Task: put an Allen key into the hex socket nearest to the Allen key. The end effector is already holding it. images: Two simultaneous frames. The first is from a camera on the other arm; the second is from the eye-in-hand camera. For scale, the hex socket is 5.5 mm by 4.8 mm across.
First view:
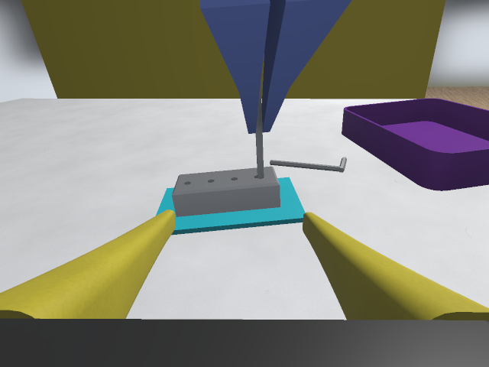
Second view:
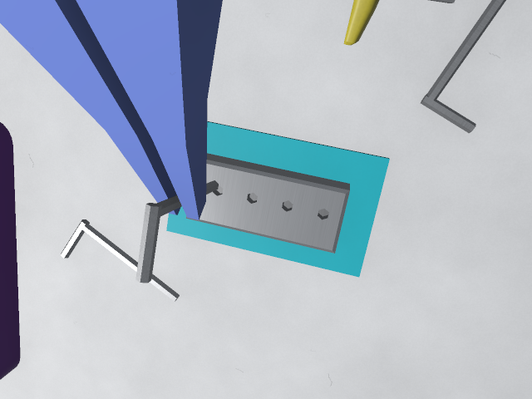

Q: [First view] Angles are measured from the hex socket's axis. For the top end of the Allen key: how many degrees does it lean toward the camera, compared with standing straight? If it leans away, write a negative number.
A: +3°

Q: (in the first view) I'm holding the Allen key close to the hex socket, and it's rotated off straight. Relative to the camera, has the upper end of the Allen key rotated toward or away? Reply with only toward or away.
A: toward

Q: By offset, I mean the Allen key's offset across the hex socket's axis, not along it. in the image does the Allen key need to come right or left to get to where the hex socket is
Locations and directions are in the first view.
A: left

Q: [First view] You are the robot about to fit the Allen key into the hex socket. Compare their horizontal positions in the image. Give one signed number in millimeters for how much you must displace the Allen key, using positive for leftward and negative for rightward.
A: +2.2 mm

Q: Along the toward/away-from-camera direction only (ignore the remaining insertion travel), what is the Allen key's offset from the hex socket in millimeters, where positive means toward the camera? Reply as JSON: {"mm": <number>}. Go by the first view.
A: {"mm": 1.9}

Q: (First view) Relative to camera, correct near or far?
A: Far
